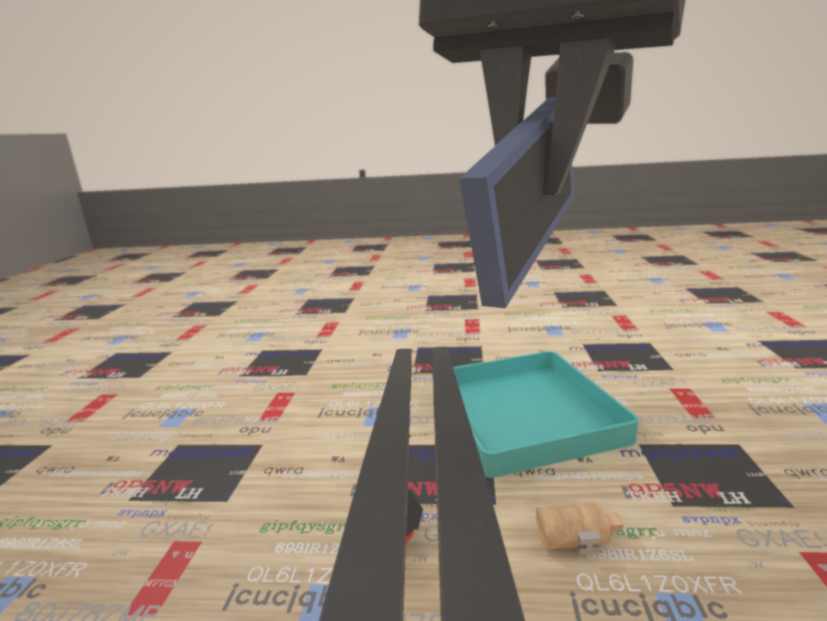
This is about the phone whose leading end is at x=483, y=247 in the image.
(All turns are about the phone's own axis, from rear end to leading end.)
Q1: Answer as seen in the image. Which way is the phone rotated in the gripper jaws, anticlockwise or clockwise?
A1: Anticlockwise
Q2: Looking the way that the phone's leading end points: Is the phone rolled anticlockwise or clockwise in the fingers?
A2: Clockwise
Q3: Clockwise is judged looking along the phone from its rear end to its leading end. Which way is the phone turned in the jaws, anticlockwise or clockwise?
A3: Clockwise
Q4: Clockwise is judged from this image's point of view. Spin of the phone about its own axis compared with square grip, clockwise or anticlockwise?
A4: Anticlockwise
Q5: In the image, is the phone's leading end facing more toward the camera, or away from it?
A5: Toward
